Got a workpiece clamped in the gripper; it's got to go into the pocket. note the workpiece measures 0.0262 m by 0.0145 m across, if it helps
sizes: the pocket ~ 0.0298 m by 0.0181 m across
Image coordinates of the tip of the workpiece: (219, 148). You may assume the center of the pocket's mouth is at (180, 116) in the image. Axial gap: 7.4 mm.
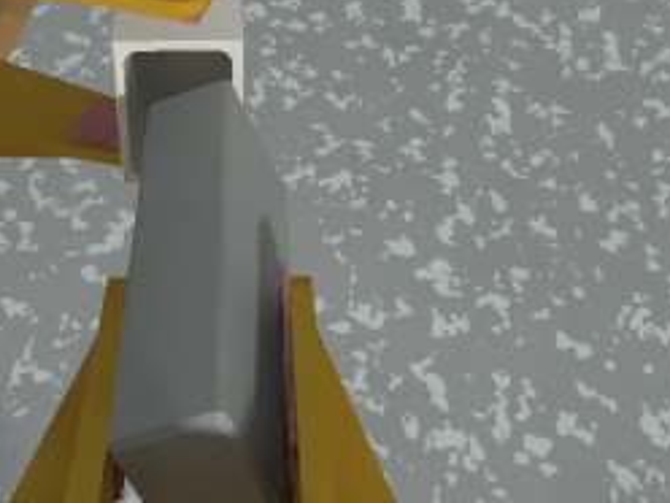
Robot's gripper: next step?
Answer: Swing the workpiece's tail end 7° away from the viewer, pivoting on its tip. Twist it 22° clockwise, as seen from its tail end. Shift the workpiece 6.7 mm to the left. Then guide it straight in.

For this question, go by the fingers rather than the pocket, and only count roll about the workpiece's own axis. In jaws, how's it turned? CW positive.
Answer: -22°

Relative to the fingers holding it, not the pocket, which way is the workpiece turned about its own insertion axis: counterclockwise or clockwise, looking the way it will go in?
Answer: Counterclockwise

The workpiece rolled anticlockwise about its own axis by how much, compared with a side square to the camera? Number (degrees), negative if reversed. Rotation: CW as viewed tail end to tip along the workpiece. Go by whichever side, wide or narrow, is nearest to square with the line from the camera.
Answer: 24
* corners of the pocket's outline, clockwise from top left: (122, 51), (232, 49), (232, 176), (131, 177)
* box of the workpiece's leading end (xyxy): [153, 80, 282, 211]
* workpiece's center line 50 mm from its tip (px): (211, 425)
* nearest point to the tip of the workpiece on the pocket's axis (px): (178, 149)
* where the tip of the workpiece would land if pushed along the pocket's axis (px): (219, 115)
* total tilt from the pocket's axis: 7°
